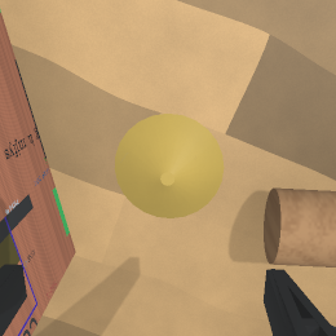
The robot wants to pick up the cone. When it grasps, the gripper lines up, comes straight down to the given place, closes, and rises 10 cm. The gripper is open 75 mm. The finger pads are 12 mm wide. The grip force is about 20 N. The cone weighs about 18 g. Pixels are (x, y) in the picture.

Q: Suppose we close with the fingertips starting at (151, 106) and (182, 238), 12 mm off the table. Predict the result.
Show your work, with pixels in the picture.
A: Way in: clear.
The fingers overlap it by 6 mm from their tips.
They meet a corner or a slope.
That's too steep for friction to hold.
Answer: It slips out of the fingers as they lift.
